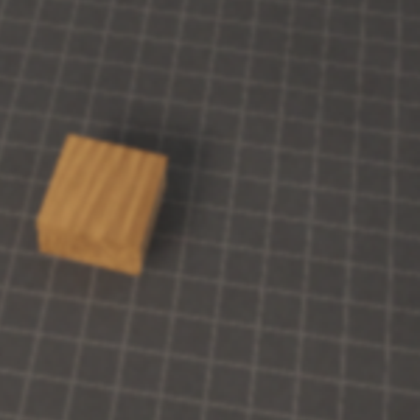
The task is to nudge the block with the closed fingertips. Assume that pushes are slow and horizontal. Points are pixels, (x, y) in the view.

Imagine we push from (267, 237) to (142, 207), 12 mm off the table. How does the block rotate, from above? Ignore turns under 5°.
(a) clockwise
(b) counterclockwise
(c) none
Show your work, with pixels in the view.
In the view, it goes mostly left.
The center of mass is at (103, 204). Projected to the push's height, it's at (103, 198).
The push's line passes through the center of mass.
Pushing left, through the center of mass, slides it with almost no turn.
Answer: c
